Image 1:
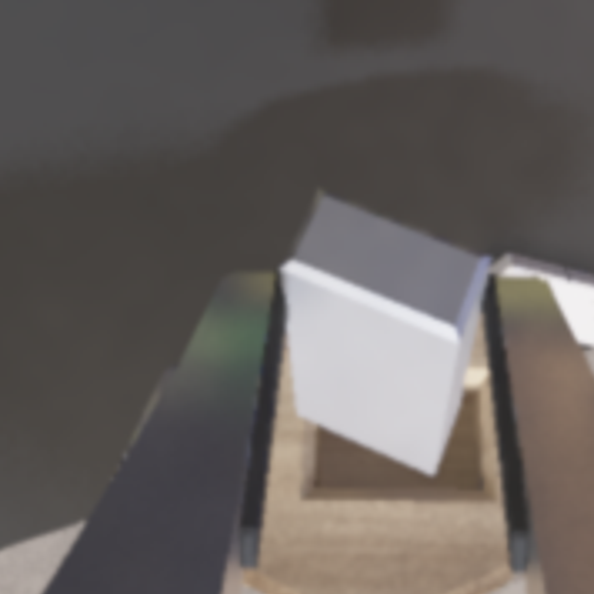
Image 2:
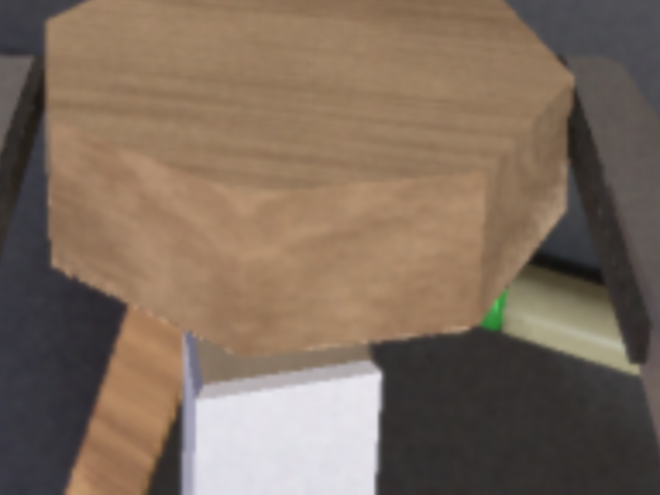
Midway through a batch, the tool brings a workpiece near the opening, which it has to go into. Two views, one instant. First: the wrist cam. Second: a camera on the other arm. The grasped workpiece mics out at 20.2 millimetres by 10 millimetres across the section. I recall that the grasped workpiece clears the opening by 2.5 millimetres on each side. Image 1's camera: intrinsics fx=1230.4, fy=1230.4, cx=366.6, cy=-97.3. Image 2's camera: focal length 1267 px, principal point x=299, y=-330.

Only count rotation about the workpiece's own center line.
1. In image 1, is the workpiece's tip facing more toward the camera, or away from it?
away
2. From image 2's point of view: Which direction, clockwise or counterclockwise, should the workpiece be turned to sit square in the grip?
clockwise
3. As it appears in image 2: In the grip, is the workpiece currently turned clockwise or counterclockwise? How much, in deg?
counterclockwise, 22.1°
